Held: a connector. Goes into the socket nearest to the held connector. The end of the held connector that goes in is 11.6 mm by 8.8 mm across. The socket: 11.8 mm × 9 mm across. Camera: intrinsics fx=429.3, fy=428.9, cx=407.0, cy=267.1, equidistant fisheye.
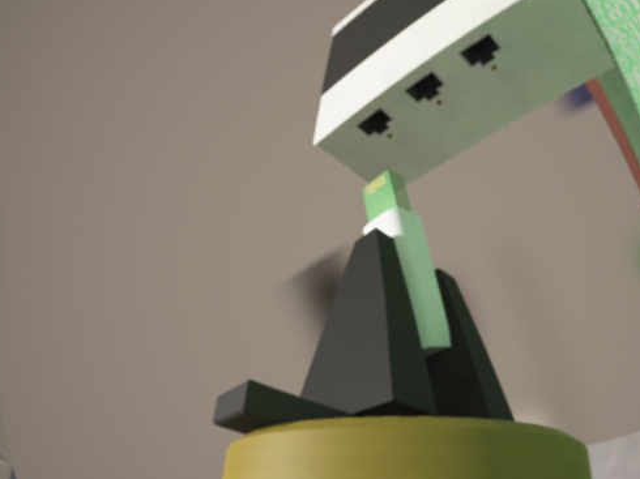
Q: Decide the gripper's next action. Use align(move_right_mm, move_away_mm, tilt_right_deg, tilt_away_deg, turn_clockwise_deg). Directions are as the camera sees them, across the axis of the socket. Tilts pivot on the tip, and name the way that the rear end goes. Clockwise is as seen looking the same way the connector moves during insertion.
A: align(-2.8, 1.5, -10, -10, 5)

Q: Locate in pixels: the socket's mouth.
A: (374,122)

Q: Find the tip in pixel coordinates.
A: (382,182)

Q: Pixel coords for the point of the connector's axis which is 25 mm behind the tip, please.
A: (398,252)

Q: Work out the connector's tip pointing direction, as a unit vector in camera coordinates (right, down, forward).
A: [-0.21, -0.90, 0.39]

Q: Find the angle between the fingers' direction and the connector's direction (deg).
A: 19°

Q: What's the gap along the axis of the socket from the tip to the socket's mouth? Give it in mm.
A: 33.0 mm

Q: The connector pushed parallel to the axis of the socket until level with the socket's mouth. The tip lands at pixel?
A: (382,119)
